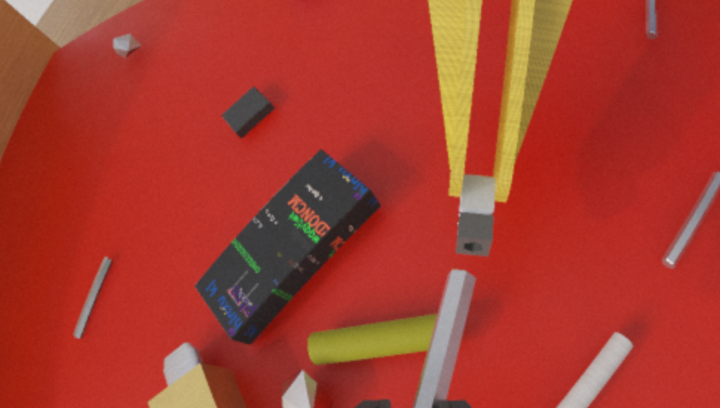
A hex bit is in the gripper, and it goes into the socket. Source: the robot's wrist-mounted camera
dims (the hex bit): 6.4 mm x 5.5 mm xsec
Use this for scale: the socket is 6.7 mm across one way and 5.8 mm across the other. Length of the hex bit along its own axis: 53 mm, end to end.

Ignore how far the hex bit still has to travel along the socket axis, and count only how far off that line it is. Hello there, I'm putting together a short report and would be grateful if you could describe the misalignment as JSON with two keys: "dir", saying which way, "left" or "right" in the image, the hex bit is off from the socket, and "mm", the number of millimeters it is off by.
{"dir": "left", "mm": 2.2}

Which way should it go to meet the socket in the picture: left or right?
Right

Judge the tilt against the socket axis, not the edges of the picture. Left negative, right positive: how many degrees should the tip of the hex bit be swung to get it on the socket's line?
-9°

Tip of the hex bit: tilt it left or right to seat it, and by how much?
Left by 9°

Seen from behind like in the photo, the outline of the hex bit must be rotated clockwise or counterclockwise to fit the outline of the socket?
counterclockwise

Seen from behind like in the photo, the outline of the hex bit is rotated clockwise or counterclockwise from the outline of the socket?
clockwise

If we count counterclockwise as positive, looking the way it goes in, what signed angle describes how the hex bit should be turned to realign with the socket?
14°

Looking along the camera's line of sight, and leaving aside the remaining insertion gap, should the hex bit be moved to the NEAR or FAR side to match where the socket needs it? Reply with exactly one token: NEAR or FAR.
FAR

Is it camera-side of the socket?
Yes.

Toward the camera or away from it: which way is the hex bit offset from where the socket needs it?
Toward
